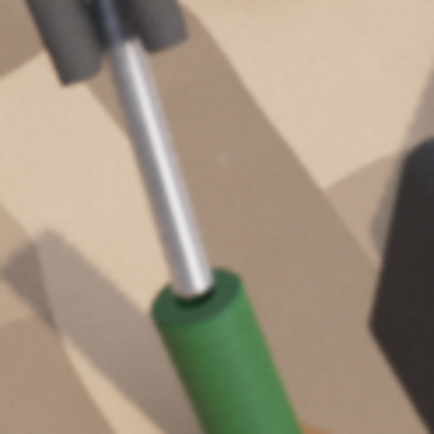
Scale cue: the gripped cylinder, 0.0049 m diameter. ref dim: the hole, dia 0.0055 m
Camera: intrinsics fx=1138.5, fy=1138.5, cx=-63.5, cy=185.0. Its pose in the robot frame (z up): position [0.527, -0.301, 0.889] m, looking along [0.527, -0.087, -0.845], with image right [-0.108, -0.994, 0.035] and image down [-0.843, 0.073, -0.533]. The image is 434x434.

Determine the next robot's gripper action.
Tilt the gripped cylinder's back end 6° left and 20° toward the camera, pivoting on its tip. Move the gripped cylinder 6.0 mm away from the camera. Then push it straight in.
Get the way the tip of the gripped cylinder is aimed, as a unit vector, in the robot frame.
[-0.79, -0.23, -0.56]
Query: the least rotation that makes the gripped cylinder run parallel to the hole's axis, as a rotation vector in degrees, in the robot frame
[-3, -18, 11]
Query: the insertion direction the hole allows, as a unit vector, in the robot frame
[-0.52, -0.39, -0.76]
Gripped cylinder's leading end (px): x=194, y=290
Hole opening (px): x=194, y=295
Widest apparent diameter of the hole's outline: 43 px
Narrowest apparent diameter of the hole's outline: 24 px
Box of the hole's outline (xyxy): [174, 282, 215, 309]
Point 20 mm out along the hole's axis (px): x=141, y=169
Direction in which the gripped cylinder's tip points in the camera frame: [0.30, 0.95, 0.08]
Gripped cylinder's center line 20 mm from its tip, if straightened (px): x=137, y=157
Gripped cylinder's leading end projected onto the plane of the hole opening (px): x=206, y=319
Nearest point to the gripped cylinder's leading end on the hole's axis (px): x=182, y=267
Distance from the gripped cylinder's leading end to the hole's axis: 6.0 mm
